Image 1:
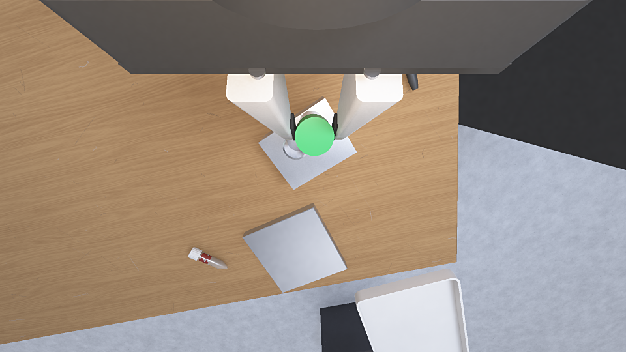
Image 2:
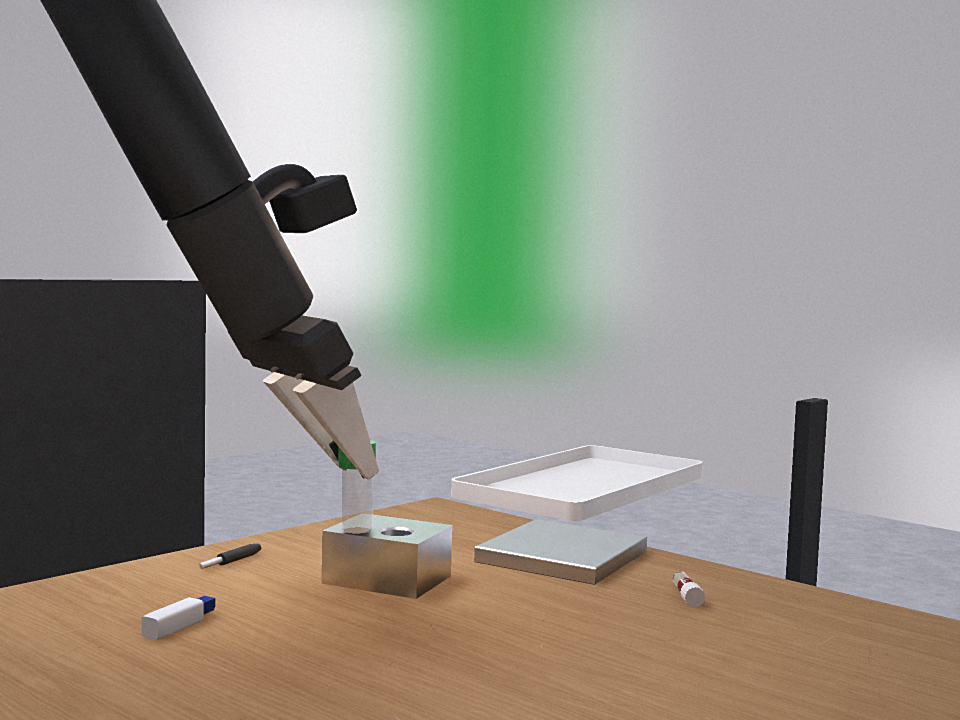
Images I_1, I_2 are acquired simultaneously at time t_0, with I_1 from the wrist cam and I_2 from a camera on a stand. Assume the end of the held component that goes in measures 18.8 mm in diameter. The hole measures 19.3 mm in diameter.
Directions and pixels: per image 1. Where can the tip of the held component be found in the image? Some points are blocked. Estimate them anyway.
[311, 122]
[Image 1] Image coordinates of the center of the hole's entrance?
[295, 147]
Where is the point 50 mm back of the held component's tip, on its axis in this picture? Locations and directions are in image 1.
[314, 135]
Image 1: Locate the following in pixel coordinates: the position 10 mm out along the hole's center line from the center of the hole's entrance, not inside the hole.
[295, 150]
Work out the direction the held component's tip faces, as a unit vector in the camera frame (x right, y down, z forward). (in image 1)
[-0.05, -0.37, 0.93]
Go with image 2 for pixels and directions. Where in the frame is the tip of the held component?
[357, 530]
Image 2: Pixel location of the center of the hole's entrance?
[396, 531]
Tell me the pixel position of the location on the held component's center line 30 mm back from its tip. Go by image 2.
[357, 481]
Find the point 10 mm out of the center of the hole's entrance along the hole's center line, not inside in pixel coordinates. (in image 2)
[396, 515]
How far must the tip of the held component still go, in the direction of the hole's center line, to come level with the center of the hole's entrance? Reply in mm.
0 mm
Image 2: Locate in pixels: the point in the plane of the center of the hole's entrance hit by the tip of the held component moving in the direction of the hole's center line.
[357, 530]
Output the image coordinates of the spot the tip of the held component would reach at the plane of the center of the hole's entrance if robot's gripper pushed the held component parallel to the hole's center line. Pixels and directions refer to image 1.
[311, 122]
